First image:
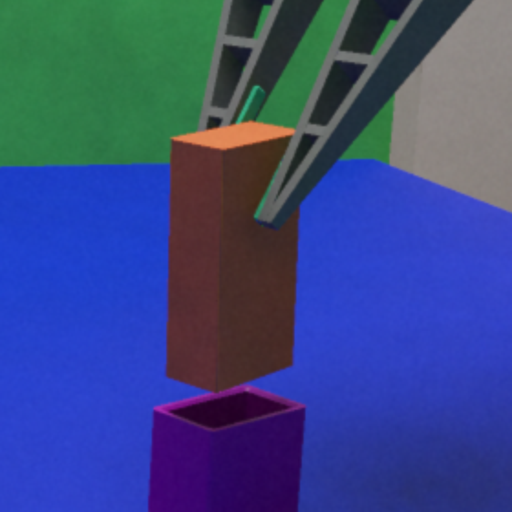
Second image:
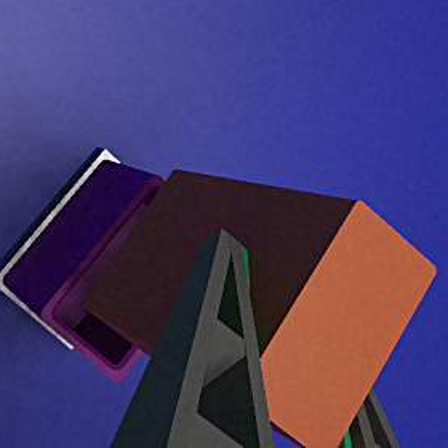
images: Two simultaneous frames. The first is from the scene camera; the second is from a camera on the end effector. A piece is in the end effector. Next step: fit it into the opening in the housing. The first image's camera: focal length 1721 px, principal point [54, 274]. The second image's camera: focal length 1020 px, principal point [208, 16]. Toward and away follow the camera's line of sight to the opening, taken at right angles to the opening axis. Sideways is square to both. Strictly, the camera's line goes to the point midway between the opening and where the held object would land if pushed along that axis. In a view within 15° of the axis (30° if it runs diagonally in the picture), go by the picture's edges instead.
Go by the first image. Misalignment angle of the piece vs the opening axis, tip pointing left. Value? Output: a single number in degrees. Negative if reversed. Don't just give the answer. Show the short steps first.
Tip at [230, 370]
50 mm back along its center line: [235, 205]
If it were straight, that would be at [240, 204]
The difference has a component of 5.4 px left
At about 3.51 px/mm, that's 5.4 / 3.51 = 1.5 mm
Its tail end leans asin(1.5 / 50) = 2° that way, so its tip points right
Answer: -2

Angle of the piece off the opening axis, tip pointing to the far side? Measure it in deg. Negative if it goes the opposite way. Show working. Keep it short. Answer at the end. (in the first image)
If it were straight, the piece would be seen about 73° from end-on
It's seen about 71° from end-on
Its tail end leans 73 - 71 = 2° to the near side, so its tip points to the far side
Answer: 2

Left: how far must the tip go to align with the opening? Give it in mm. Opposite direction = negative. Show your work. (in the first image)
Tip at [230, 370], opening at [230, 407]
Gap along the axis ≈ 13.2 mm
Pushed straight in, it lands at [227, 413]
Its miss has a component of 2.5 px left
Scale that way ≈ 3.38 px/mm
Offset = 2.5 / 3.38 = 0.7 mm
Answer: -0.7

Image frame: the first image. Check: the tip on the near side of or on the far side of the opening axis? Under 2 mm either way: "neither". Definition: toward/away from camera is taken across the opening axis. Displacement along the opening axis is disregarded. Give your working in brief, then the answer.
The first image: tip at [230, 370], opening at [230, 407]
The second image: tip at [161, 260], opening at [137, 277]
Let g be the gap along the axis, d the offset away from the first image's camera, and s the offset to the right in the first image
s ≈ -0.7 mm
In the first image it looks 10.6 mm out along the axis: 0.95 g + 0.31 d = 10.6
In the second image it looks -5.7 mm across the axis (down is positive): 0.84 d + 0.54 s = -5.7
Solving: g = 13.2 mm, d = -6.3 mm
Answer: near side

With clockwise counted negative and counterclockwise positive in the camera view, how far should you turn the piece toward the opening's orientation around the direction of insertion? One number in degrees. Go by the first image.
-4°

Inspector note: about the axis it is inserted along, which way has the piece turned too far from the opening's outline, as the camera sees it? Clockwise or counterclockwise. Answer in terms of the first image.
counterclockwise
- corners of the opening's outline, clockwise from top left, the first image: [163, 408], [246, 387], [296, 405], [212, 427]
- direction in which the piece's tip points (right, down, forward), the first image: [0.00, 0.96, 0.28]
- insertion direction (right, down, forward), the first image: [-0.04, 0.97, 0.24]
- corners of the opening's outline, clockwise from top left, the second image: [156, 187], [215, 243], [117, 368], [53, 313]
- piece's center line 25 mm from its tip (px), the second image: [213, 279]
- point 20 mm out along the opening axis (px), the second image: [170, 296]
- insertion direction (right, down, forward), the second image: [-0.42, 0.02, 0.91]
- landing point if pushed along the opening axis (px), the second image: [140, 249]

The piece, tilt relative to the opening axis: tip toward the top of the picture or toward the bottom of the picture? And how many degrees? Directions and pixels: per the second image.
3° down

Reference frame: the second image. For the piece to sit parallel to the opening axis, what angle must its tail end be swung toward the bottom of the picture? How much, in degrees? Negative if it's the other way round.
3

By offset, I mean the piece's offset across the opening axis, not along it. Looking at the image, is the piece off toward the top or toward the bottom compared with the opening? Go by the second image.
It's off toward the top of the image.

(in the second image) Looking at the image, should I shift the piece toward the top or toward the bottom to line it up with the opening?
Shift it toward the bottom of the image.
